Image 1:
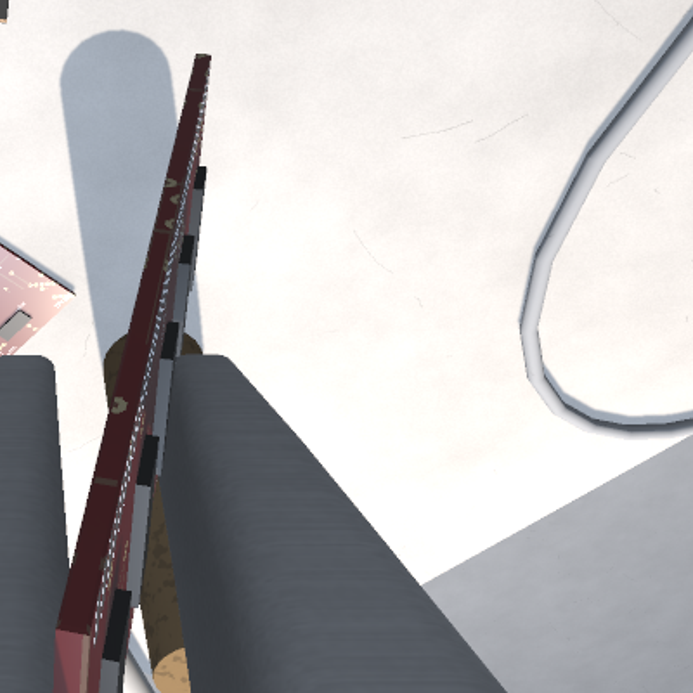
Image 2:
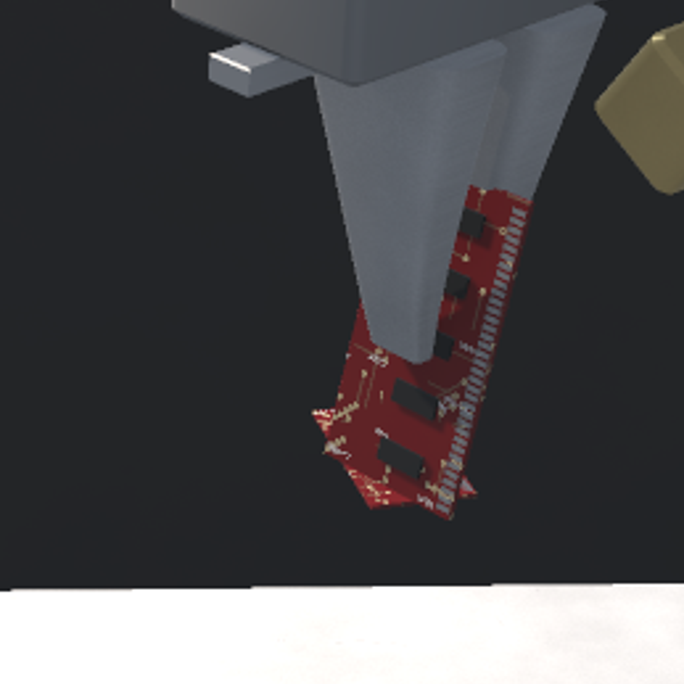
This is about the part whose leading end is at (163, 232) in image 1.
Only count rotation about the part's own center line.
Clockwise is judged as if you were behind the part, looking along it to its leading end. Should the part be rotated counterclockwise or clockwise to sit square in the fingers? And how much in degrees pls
13.7° clockwise
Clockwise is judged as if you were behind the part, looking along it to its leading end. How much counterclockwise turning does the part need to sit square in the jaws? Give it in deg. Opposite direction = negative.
-13.7
